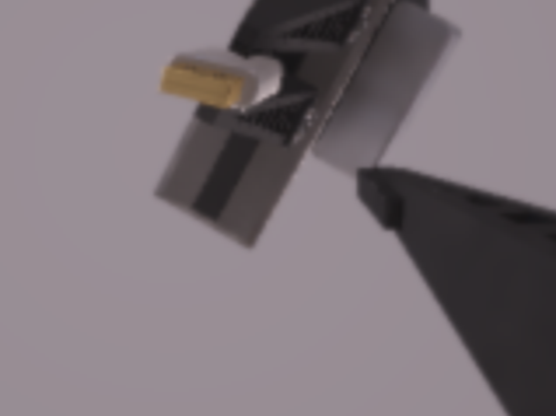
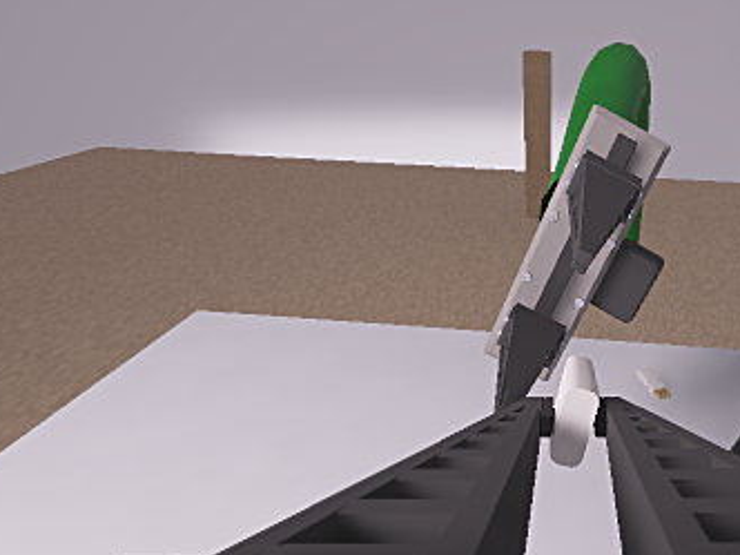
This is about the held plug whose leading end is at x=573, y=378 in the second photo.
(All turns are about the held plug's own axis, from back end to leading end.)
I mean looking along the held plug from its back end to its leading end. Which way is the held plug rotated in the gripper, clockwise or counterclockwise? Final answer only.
Clockwise

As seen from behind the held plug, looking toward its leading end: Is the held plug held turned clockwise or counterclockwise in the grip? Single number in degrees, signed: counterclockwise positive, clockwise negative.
-15

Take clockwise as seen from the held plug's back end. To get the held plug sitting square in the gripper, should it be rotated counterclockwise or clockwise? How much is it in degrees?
15° counterclockwise

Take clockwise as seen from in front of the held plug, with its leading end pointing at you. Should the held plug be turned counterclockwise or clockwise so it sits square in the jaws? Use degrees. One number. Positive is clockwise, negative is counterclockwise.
+15
